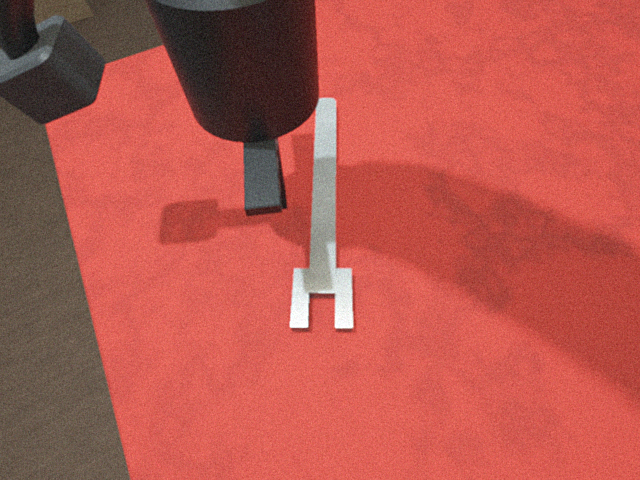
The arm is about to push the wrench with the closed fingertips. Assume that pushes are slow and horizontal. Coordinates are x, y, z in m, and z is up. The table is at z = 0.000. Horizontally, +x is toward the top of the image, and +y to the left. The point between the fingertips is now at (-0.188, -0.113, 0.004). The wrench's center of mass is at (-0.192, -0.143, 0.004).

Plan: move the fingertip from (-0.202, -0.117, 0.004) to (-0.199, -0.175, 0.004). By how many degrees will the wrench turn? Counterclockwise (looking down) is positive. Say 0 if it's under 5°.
24
